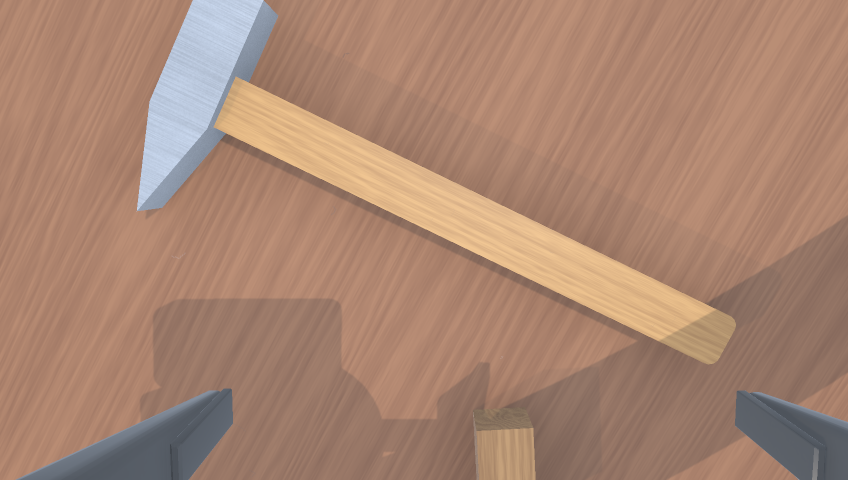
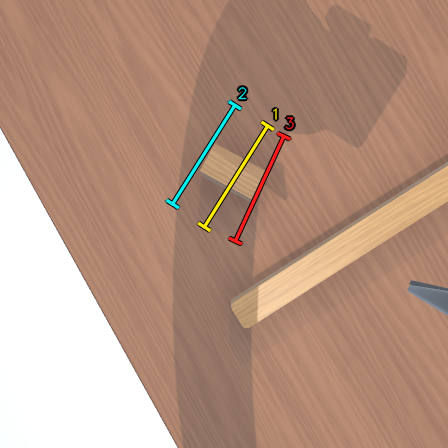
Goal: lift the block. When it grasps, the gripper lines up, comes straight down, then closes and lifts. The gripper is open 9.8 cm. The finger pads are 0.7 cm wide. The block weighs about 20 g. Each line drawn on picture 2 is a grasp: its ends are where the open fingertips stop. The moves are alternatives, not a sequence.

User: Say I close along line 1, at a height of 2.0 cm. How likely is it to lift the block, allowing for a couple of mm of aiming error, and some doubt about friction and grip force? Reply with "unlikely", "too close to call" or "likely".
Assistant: likely

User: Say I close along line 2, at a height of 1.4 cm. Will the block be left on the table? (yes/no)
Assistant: yes

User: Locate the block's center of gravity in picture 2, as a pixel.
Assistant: [234, 174]
